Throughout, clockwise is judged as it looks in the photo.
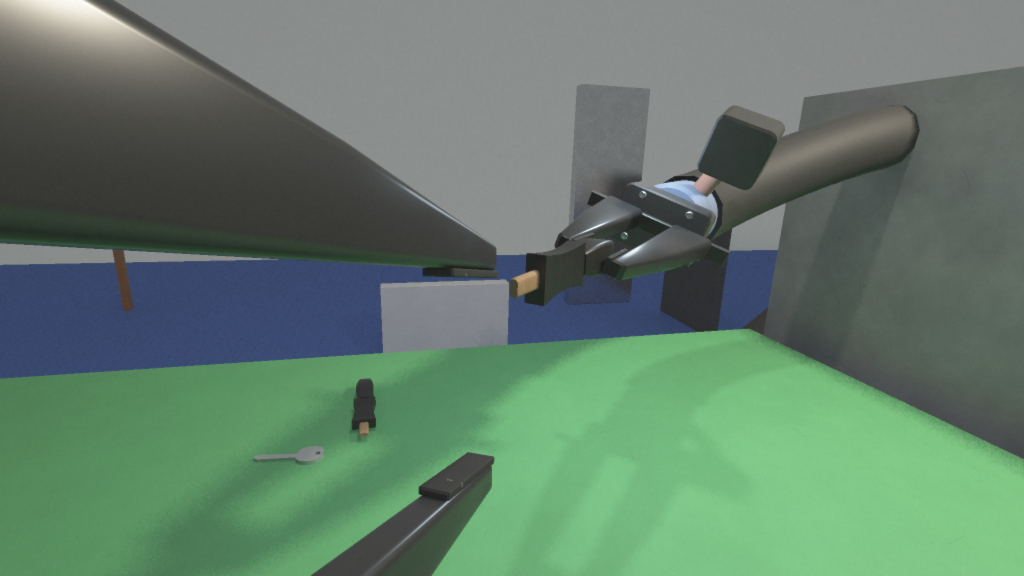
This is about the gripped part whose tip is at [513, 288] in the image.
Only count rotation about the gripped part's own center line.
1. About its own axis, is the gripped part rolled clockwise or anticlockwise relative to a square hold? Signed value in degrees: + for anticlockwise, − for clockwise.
19
